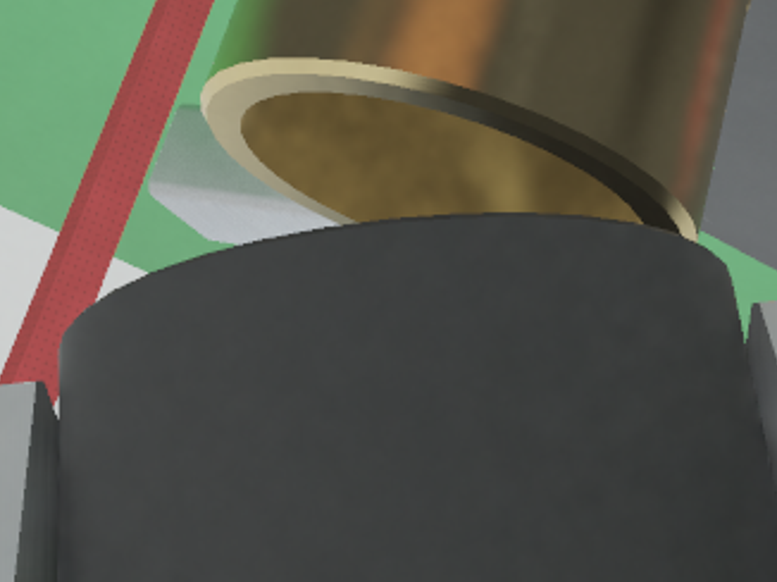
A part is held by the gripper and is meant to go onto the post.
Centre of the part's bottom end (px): [398, 324]
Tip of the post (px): [439, 189]
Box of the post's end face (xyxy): [207, 74, 683, 286]
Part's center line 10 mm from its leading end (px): [420, 545]
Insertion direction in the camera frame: [0.29, -0.83, 0.48]
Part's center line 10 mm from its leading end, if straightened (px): [334, 537]
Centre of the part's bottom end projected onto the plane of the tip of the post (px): [440, 183]
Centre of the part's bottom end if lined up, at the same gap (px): [397, 329]
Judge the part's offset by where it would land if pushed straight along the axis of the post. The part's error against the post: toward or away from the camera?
Toward
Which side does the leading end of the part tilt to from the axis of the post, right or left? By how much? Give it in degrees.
Left, 22 degrees
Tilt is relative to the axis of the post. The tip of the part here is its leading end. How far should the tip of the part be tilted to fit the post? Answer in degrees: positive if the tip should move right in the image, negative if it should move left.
+22°
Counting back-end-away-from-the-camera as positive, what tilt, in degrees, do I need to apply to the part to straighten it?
3 degrees
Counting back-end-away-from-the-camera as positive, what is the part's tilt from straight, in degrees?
-3 degrees
